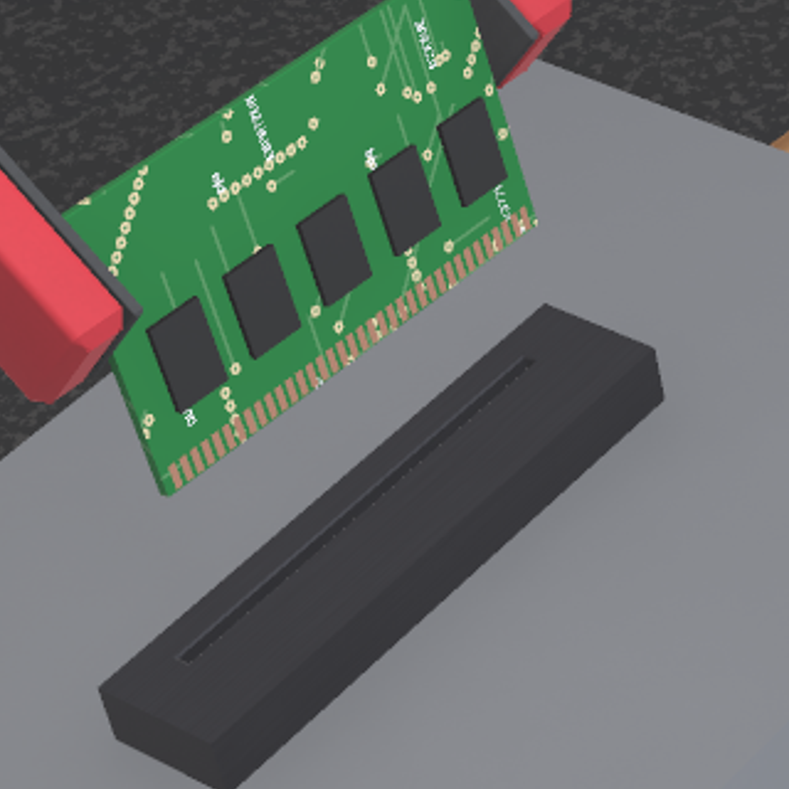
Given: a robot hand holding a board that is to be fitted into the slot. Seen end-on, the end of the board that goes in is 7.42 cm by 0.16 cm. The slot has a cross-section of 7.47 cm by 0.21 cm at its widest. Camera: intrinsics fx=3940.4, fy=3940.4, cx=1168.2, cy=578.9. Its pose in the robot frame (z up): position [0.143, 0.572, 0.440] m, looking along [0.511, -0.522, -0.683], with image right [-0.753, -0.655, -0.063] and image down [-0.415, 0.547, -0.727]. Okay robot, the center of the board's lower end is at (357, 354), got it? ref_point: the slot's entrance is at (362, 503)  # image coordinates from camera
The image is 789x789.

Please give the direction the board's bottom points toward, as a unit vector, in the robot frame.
[-0.19, 0.04, -0.98]

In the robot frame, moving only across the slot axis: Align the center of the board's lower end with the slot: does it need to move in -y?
No

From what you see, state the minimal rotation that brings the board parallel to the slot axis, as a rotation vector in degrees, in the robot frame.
[-2, -11, 0]

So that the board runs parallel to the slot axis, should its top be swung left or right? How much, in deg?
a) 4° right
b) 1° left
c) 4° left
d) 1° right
a

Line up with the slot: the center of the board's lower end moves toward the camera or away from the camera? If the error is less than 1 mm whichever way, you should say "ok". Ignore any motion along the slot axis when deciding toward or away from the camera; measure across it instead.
Away

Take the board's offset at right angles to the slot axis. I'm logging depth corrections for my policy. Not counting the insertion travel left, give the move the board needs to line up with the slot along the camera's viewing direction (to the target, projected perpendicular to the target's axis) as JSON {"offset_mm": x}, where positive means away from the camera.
{"offset_mm": 6.4}

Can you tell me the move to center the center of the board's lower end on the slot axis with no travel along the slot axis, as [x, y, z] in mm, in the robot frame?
[7.9, 0.7, 0.0]

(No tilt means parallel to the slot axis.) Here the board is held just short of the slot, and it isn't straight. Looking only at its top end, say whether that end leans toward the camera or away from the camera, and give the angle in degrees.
Away from the camera, 11°

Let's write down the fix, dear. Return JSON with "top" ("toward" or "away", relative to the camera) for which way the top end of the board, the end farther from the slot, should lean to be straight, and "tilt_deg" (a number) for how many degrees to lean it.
{"top": "toward", "tilt_deg": 11}

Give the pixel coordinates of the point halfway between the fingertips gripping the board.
(322, 201)

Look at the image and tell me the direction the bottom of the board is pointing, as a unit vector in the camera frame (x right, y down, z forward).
[0.18, 0.81, 0.55]

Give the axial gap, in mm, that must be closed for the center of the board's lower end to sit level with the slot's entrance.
31.5 mm

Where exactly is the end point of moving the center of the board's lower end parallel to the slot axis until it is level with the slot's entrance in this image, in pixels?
(402, 522)
